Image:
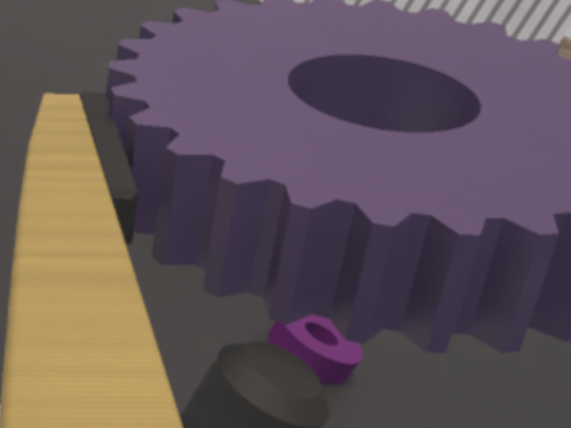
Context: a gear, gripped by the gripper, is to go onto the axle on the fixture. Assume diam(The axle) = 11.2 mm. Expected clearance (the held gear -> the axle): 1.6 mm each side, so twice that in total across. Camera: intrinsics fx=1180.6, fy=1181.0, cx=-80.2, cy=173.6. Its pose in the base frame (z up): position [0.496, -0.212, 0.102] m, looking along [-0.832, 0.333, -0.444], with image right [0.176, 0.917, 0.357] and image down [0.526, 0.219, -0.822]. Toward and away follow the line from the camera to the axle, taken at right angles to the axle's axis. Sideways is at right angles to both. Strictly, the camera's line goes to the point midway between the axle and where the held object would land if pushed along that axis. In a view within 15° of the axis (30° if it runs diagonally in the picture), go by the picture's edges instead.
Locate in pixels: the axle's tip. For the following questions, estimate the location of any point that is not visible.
(283, 368)
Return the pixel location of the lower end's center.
(358, 193)
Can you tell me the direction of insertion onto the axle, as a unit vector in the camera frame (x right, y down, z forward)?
[-0.36, 0.82, 0.44]
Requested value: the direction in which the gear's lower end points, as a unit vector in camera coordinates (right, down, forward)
[-0.02, 0.87, 0.49]
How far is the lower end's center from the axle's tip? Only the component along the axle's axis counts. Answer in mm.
19 mm
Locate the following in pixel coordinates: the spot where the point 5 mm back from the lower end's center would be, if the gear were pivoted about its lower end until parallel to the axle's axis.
(391, 142)
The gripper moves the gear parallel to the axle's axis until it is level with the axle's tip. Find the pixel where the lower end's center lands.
(245, 370)
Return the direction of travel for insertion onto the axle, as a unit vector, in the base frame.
[0.00, 0.00, -1.00]
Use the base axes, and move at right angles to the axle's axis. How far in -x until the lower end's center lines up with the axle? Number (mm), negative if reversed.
1
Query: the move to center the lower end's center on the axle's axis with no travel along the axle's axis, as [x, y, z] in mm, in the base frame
[-1.5, 4.9, 0.0]
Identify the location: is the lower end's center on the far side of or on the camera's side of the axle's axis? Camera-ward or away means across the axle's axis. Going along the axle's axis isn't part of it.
Camera's side
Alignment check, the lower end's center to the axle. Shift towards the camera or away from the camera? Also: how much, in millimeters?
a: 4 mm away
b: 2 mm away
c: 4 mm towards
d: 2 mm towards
a
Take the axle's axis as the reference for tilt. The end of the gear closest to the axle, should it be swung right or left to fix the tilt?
It should be swung left.
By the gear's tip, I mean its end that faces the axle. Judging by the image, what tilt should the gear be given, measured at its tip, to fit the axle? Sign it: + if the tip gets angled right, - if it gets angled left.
-16°
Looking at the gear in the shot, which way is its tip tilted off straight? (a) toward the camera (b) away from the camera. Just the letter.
b
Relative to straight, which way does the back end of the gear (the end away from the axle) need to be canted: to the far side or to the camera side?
Far side
